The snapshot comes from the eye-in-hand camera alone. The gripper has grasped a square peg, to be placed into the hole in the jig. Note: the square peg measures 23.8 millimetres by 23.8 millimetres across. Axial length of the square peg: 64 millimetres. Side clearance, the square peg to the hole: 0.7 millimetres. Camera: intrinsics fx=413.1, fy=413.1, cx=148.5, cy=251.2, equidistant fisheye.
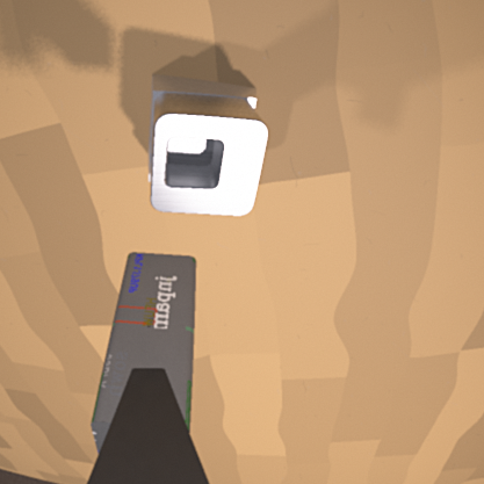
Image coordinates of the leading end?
(161, 279)
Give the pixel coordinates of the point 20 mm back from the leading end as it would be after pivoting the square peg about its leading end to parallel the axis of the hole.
(162, 321)
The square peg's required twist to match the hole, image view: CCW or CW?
CW
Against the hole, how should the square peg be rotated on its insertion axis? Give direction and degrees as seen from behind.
Clockwise 3°
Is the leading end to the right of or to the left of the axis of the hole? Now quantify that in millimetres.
18.3 mm left
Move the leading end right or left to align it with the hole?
Right
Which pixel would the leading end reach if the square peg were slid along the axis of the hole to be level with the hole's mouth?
(158, 189)
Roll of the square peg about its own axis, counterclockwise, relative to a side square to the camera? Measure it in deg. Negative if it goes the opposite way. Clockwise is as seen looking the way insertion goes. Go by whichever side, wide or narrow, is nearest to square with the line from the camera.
+4
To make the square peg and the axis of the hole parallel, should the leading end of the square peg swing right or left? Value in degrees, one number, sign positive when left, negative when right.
+6
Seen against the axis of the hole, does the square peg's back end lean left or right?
Left
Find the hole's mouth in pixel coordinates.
(194, 163)
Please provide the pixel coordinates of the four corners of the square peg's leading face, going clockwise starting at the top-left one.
(127, 251), (197, 256), (192, 305), (129, 300)
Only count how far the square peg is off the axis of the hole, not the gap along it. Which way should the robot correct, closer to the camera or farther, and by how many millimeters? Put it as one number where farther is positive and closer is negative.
-11.7 mm
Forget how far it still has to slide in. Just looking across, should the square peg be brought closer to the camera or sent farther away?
closer
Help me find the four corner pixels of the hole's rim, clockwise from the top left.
(168, 137), (224, 140), (217, 188), (165, 186)
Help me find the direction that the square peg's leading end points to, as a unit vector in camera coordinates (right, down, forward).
[0.10, -0.62, 0.78]
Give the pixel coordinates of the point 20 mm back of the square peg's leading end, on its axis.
(156, 321)
